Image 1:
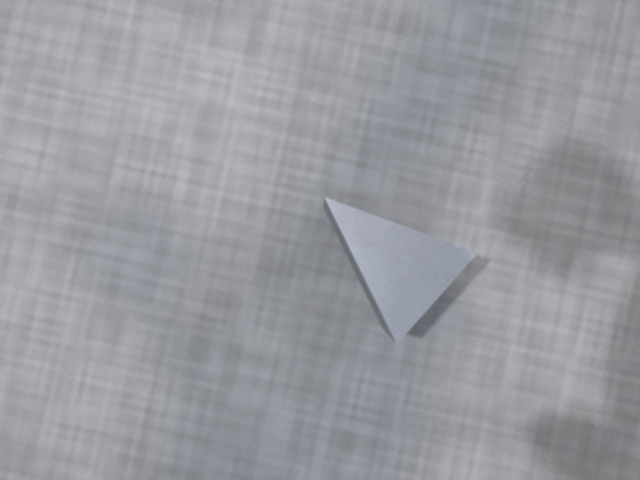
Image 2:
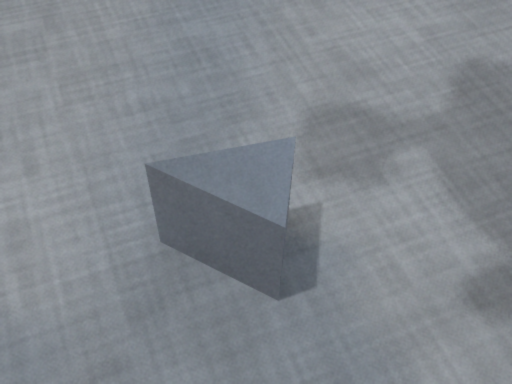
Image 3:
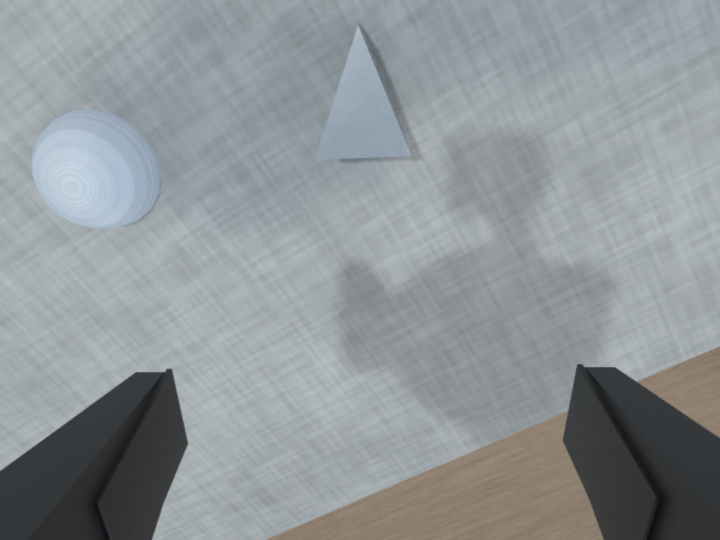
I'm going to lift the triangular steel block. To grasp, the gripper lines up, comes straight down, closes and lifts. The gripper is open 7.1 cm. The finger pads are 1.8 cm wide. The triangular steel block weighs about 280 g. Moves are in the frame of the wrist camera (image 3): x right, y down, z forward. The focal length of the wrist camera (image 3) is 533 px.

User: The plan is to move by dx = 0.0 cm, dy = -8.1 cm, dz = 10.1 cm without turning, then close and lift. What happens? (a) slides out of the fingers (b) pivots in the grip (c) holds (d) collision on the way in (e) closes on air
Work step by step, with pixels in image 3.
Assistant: Open fingertips: (270, 121) and (461, 117)
Their height above the table: 4.1 cm
Way in: clear.
The fingers overlap it by 0.3 cm from their tips.
Width at the pads: 3.2 cm
Once gripped, the pads press on it about 20° from head-on.
Weight: about 280 g
Center of mass: (362, 107), 0.2 cm horizontally from the middle of where it's gripped
The pads can hold that.
Answer: c
